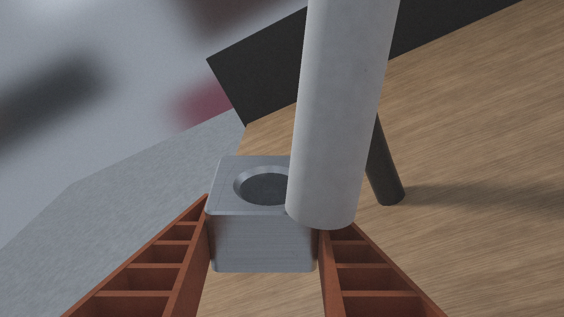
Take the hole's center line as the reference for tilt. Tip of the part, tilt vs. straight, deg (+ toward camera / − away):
5°

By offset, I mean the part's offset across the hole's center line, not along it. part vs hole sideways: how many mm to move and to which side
16 mm, left

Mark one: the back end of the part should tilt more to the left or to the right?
left

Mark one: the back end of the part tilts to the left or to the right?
right

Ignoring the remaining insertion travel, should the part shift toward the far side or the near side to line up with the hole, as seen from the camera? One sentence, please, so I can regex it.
It should shift toward the far side.

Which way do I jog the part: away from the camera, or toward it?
away

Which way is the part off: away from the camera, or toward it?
toward
